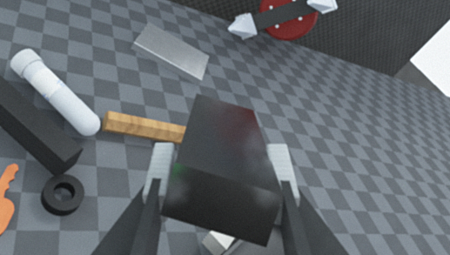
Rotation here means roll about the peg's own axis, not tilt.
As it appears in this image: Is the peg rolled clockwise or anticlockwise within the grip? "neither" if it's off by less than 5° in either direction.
clockwise
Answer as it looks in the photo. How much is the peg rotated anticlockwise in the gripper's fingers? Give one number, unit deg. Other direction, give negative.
-16
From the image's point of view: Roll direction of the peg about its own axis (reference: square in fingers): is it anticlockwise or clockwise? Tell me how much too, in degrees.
clockwise, 16°
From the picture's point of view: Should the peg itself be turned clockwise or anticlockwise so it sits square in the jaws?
anticlockwise
